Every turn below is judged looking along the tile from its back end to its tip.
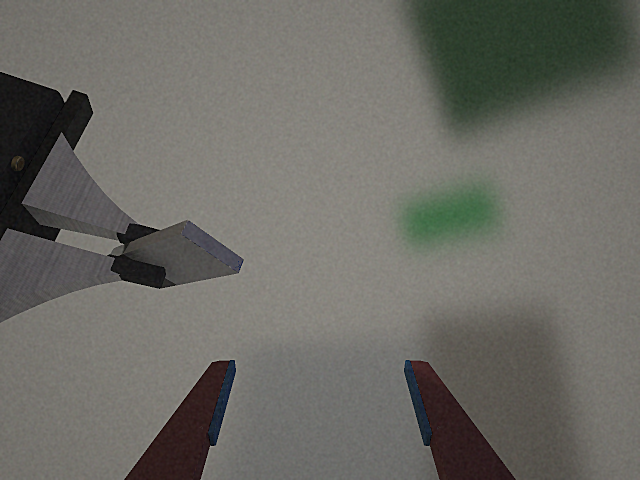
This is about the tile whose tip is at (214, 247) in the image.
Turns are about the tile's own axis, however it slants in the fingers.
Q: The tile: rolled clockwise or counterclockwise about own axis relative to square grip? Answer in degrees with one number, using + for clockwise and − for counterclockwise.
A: -8.6

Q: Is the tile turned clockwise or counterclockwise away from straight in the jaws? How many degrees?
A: 8.6 degrees counterclockwise
